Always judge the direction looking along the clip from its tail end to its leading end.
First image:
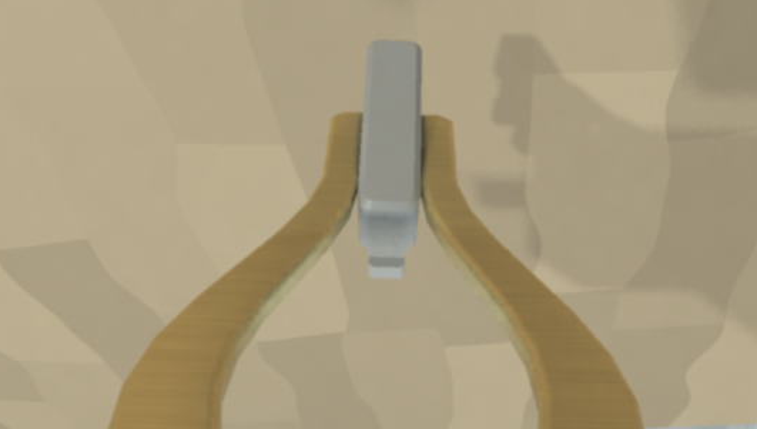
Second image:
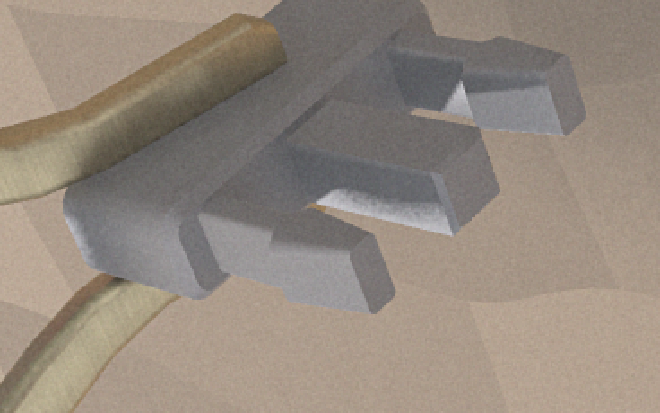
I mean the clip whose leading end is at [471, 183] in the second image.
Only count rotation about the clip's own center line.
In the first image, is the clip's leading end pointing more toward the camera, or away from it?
away
